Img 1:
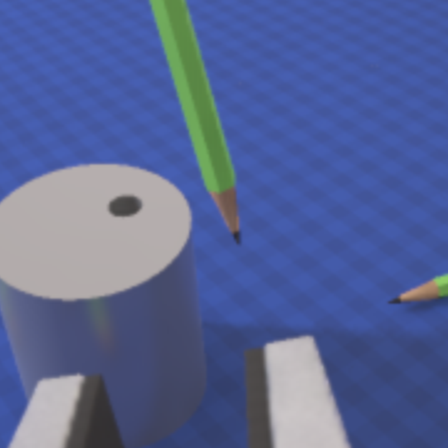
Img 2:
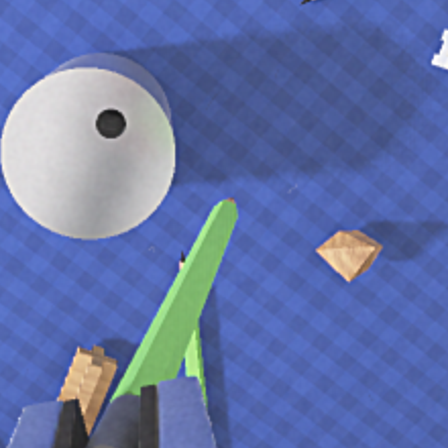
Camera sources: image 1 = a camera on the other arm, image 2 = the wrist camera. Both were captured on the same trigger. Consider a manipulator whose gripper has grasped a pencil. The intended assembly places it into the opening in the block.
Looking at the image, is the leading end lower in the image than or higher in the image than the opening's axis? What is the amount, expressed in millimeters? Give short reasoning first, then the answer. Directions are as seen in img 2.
Leading end at (232, 198), opening at (110, 123)
Gap along the axis ≈ 11.2 mm
Pushed straight in, it lands at (228, 189)
Its miss has a component of 65.3 px down in the image
Scale that way ≈ 3.05 px/mm
Offset = 65.3 / 3.05 = 21.4 mm
So: Lower, 21.4 mm
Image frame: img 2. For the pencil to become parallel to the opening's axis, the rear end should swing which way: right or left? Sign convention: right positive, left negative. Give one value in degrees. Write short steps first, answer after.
Leading end at (232, 198)
50 mm back along its center line: (211, 243)
If it were straight, that would be at (252, 251)
The difference has a component of 41.1 px left
At about 4.07 px/mm, that's 41.1 / 4.07 = 10.1 mm
Its rear end leans asin(10.1 / 50) = 12° that way, so its leading end points right
So: 12
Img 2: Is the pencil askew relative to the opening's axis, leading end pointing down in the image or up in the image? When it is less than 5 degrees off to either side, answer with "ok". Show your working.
Leading end at (232, 198)
50 mm back along its center line: (211, 243)
If it were straight, that would be at (252, 251)
The difference has a component of 6.2 px up in the image
At about 3.87 px/mm, that's 6.2 / 3.87 = 1.6 mm
Its rear end leans asin(1.6 / 50) = 2° that way, so its leading end points down in the image
So: ok
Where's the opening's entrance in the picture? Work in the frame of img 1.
(125, 206)
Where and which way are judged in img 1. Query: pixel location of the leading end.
(239, 244)
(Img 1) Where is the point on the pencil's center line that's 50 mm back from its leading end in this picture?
(183, 55)
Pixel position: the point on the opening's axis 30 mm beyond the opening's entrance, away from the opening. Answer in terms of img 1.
(111, 113)
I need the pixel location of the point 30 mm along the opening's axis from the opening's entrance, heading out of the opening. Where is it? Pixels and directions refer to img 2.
(104, 141)
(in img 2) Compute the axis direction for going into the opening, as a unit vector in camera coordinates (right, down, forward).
[0.00, -0.23, 0.97]
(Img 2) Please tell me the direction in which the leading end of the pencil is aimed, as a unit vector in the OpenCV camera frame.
[0.20, -0.19, 0.96]
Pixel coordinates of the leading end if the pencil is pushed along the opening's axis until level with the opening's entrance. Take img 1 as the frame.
(241, 278)
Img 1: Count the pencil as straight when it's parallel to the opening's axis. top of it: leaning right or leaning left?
left
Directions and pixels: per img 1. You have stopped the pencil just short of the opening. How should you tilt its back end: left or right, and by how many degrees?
Right, 10°
